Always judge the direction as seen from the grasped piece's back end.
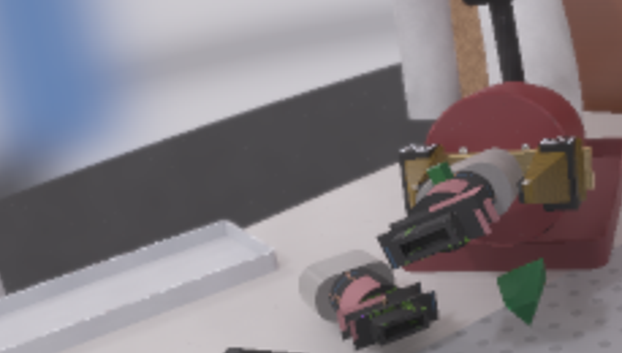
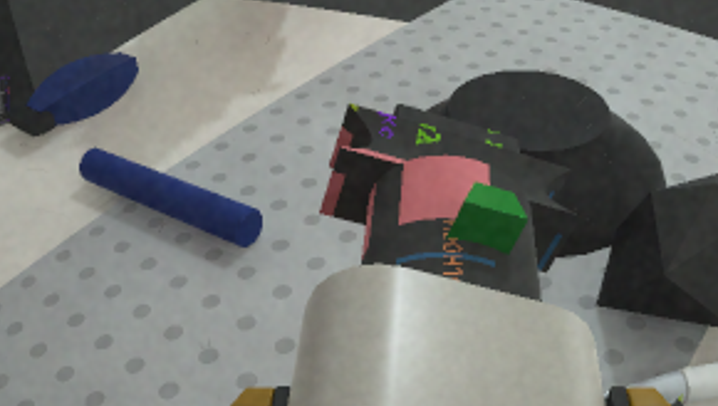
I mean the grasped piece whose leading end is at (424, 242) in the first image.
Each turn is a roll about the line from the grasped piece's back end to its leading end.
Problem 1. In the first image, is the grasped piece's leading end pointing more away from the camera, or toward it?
toward
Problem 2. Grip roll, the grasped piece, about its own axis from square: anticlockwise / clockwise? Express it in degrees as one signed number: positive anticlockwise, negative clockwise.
-20
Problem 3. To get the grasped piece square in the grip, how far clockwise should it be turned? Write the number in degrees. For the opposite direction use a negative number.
-20
